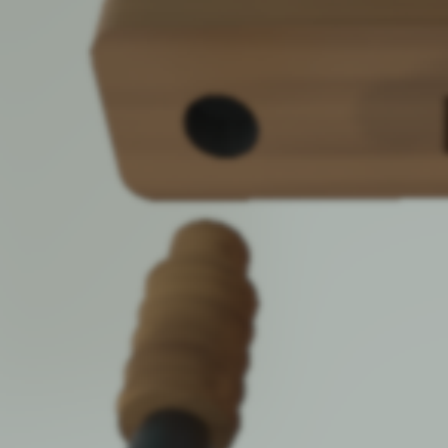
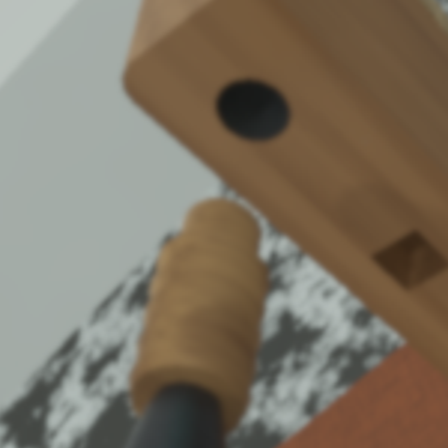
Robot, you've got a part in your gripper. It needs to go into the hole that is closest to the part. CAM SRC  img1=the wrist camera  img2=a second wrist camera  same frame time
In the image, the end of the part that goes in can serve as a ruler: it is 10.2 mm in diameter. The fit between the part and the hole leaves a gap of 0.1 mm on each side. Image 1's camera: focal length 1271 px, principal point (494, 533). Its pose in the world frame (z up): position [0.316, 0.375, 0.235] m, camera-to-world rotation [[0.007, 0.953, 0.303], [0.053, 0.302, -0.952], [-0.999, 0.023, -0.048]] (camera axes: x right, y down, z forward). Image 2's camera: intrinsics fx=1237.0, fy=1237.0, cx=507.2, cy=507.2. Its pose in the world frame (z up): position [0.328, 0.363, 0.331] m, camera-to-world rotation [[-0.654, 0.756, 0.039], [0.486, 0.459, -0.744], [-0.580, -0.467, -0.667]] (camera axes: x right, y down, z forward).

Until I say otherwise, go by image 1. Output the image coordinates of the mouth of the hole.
(221, 127)
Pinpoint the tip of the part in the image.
(211, 249)
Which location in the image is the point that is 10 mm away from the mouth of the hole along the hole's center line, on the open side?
(214, 172)
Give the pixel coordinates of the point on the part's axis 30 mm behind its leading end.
(178, 422)
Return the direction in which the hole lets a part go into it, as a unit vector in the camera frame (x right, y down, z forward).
[-0.05, -0.79, 0.61]
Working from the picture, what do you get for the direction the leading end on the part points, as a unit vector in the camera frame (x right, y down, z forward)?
[-0.01, -0.79, 0.62]
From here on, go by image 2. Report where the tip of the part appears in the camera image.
(223, 227)
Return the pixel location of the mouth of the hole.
(253, 110)
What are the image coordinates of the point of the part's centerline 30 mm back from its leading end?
(189, 395)
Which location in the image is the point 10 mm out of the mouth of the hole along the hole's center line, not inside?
(246, 156)
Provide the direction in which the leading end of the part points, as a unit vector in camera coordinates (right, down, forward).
[-0.01, -0.79, 0.62]
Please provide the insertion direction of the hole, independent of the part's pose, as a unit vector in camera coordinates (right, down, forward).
[-0.03, -0.81, 0.59]
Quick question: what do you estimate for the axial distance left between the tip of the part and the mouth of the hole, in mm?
22.1 mm
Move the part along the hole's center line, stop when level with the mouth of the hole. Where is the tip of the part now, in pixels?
(240, 122)
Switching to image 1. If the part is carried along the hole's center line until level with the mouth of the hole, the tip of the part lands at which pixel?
(225, 144)
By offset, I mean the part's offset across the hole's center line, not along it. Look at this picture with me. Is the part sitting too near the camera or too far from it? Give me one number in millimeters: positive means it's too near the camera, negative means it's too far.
-2.6 mm
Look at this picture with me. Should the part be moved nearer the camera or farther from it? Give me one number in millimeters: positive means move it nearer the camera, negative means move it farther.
+2.6 mm
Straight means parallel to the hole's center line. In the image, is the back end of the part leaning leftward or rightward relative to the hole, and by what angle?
Leftward, 2°
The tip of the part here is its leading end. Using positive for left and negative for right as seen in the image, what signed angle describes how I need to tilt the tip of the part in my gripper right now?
2°
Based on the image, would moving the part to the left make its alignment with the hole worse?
No
